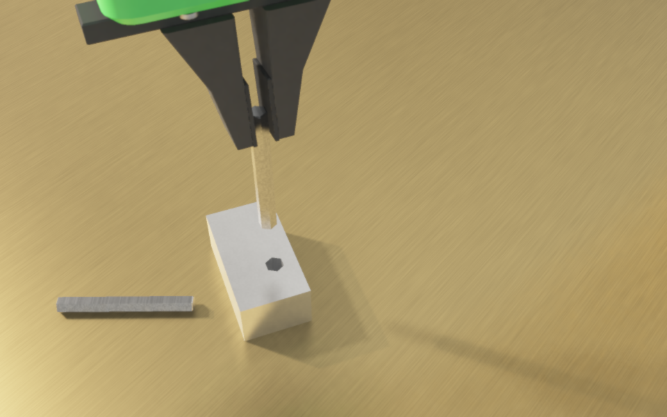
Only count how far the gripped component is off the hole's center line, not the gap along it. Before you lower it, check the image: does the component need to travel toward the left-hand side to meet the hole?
No
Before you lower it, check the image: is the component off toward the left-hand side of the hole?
Yes
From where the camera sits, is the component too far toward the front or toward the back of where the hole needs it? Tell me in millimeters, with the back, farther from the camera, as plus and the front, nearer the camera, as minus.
+2 mm
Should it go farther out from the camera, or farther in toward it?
Farther in toward the camera, 2 mm.
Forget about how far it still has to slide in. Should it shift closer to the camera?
Yes
